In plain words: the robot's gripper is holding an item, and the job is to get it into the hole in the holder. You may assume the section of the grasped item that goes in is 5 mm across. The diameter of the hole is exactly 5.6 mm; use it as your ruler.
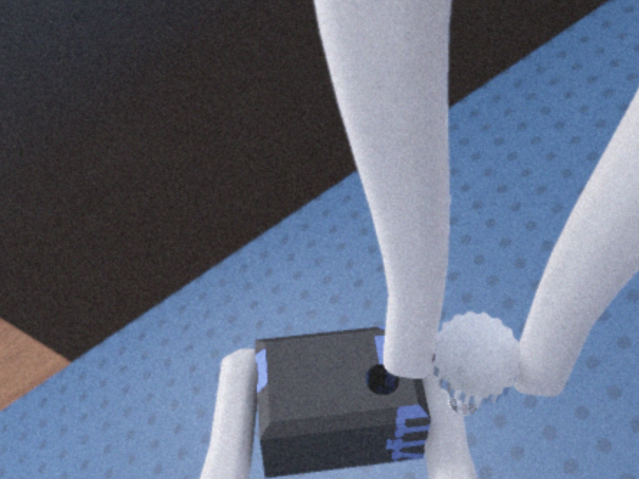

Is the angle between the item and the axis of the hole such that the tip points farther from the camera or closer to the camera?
Farther

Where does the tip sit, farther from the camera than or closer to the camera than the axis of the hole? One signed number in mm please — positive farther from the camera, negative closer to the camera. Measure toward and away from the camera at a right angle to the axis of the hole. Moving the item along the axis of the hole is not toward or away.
-0.7

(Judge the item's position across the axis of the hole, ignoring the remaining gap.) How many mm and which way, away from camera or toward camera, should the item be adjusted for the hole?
0.7 mm away from the camera.

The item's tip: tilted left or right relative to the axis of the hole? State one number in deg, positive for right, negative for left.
1

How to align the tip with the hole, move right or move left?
Left

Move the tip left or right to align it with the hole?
Left

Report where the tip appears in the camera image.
(463, 400)

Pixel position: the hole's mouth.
(382, 379)

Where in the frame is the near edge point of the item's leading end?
(461, 415)

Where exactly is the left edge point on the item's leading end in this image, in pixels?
(448, 396)

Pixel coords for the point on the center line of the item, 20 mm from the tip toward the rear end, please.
(476, 354)

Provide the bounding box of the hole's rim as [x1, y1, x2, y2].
[365, 363, 399, 395]

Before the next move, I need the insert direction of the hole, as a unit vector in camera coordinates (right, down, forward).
[-0.01, 0.73, 0.68]

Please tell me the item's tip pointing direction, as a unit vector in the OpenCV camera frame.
[0.05, 0.59, 0.80]

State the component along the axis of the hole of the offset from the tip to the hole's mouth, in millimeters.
0.5 mm

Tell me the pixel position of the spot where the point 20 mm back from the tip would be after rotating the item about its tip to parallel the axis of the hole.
(481, 329)

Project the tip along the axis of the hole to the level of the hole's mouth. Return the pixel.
(462, 401)
